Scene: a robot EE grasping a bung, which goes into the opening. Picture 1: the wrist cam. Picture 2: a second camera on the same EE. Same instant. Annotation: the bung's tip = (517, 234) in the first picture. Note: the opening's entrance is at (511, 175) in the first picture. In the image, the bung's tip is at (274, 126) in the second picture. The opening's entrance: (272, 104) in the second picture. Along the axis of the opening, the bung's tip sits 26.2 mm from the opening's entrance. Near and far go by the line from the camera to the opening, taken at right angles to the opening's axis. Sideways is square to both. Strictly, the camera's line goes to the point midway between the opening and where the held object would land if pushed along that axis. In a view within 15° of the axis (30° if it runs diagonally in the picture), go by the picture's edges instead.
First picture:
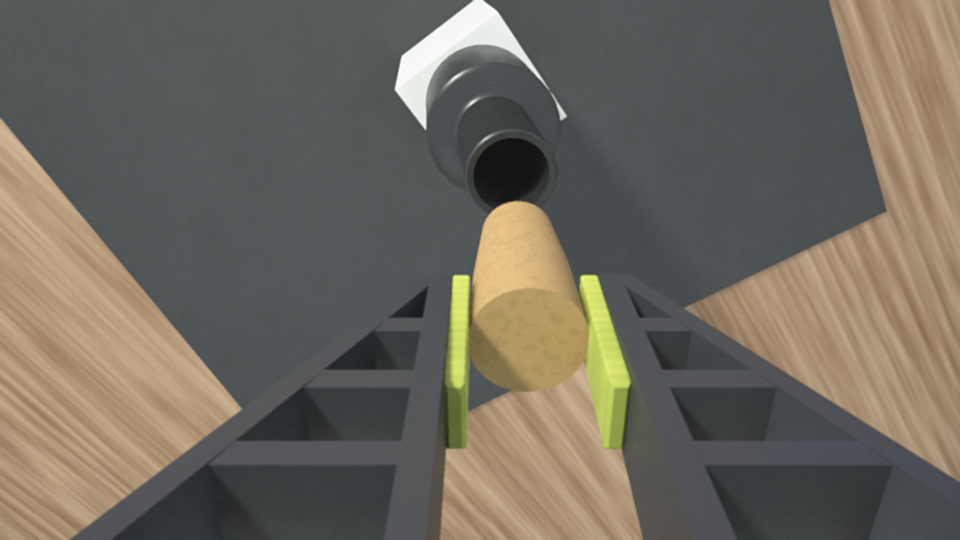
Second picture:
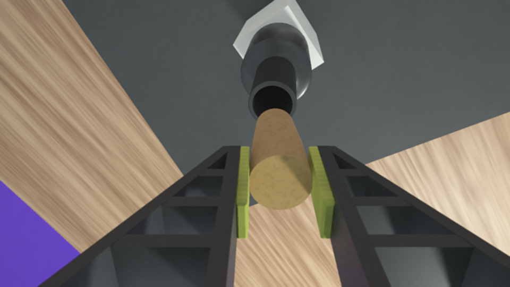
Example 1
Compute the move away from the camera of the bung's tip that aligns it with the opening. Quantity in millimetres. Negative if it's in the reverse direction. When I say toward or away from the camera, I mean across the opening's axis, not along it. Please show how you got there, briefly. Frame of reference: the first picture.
The first picture: tip at (517, 234), opening at (511, 175)
The second picture: tip at (274, 126), opening at (272, 104)
Let g be the gap along the axis, d the offset away from the first picture's camera, and s the offset to the right in the first picture
s ≈ -2.9 mm
In the first picture it looks 10.1 mm out along the axis: 0.31 g + 0.95 d + 0.03 s = 10.1
In the second picture it looks 7.1 mm out along the axis: 0.38 g - 0.83 d + 0.4 s = 7.1
Solving: g = 26.4 mm, d = 2.1 mm
So: -2.1

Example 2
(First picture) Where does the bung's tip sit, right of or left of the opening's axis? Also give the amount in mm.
2.9 mm left

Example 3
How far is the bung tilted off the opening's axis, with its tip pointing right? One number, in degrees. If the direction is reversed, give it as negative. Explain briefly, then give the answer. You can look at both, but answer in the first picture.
Tip at (517, 234)
30 mm back along its center line: (526, 319)
If it were straight, that would be at (543, 312)
The difference has a component of 18.7 px left
At about 7.09 px/mm, that's 18.7 / 7.09 = 2.6 mm
Its tail end leans asin(2.6 / 30) = 5° that way, so its tip points right
So: +5
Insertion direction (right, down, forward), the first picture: [-0.08, -0.41, 0.91]
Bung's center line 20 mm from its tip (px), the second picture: (277, 153)
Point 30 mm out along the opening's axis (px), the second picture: (268, 139)
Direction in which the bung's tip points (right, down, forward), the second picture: [0.00, -0.44, 0.90]
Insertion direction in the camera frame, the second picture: [0.08, -0.47, 0.88]
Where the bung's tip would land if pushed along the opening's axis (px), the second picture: (277, 97)
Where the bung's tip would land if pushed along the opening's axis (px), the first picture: (502, 189)

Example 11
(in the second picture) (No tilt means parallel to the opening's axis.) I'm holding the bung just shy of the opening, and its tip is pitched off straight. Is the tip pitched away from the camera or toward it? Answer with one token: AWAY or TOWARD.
AWAY
